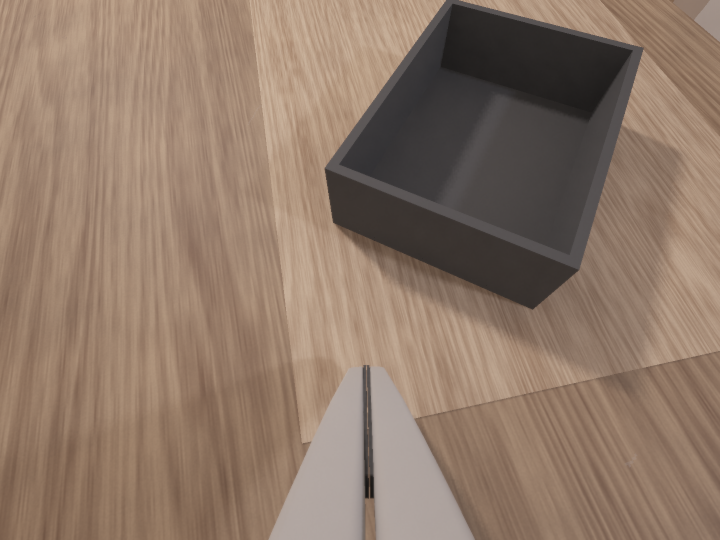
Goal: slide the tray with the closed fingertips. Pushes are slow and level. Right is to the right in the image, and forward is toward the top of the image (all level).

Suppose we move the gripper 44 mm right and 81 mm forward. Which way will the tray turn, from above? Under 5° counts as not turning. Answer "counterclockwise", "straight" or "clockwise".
straight

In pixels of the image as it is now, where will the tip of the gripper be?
[464, 187]
